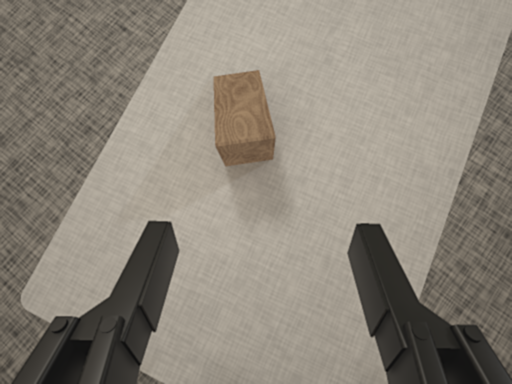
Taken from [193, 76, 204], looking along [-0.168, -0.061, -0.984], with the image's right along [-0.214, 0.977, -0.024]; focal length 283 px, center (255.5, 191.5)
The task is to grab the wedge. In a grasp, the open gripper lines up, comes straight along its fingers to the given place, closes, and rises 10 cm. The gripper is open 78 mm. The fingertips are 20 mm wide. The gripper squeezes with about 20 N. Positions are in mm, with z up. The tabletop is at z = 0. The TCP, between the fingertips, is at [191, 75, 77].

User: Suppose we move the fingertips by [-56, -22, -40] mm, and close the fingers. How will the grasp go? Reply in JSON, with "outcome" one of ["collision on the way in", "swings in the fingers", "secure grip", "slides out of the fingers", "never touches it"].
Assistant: {"outcome": "secure grip"}

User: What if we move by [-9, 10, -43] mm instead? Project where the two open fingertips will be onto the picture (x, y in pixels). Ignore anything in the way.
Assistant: [217, 226] and [347, 227]

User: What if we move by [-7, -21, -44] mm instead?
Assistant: [167, 219] and [296, 221]

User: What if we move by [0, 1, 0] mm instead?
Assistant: [178, 237] and [354, 239]

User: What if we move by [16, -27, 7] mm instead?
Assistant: [99, 259] and [285, 262]
